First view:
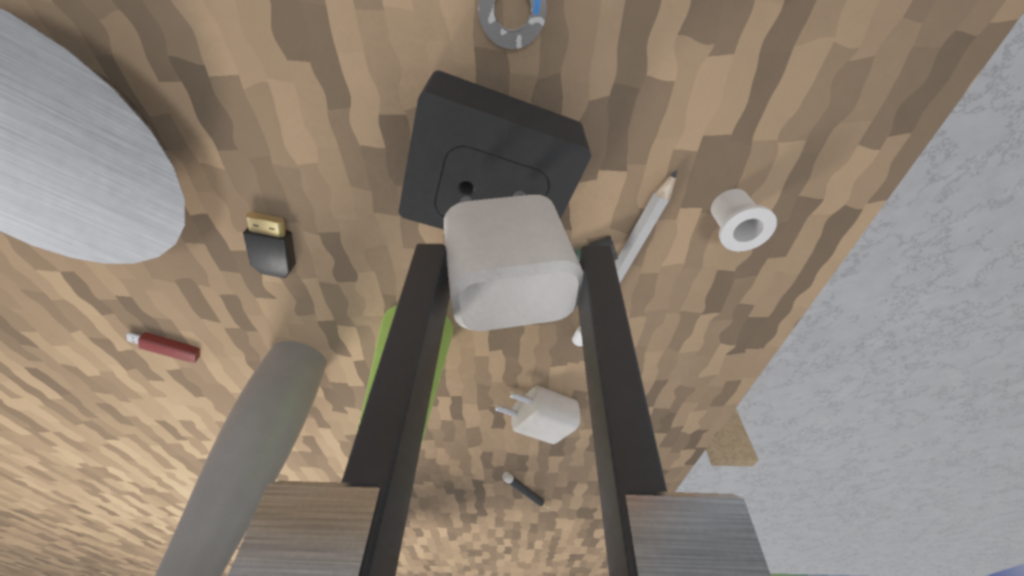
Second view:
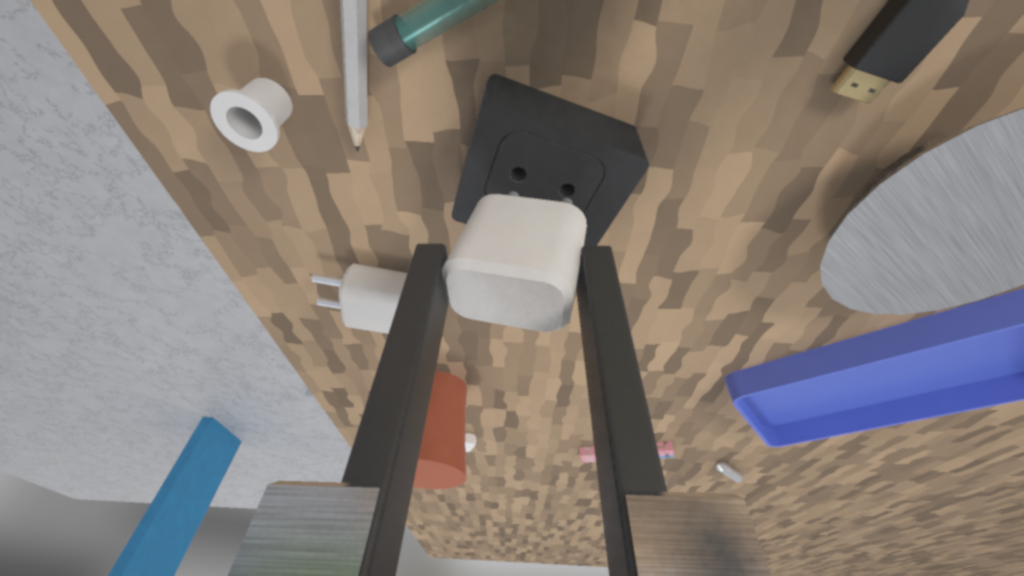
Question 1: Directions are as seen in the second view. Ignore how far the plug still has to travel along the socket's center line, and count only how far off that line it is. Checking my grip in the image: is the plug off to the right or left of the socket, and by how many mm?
Left, 1.2 mm

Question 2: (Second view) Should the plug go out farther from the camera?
No

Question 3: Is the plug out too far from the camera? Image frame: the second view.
Yes

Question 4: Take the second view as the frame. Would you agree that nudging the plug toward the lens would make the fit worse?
No

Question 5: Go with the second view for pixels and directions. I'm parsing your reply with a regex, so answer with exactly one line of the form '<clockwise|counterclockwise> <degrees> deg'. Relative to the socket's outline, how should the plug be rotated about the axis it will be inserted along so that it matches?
clockwise 19 deg

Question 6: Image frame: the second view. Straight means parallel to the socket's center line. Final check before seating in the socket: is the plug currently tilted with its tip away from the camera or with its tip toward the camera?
It is tilted with its tip 3° away from the camera.

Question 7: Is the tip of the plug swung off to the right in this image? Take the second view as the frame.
Yes.
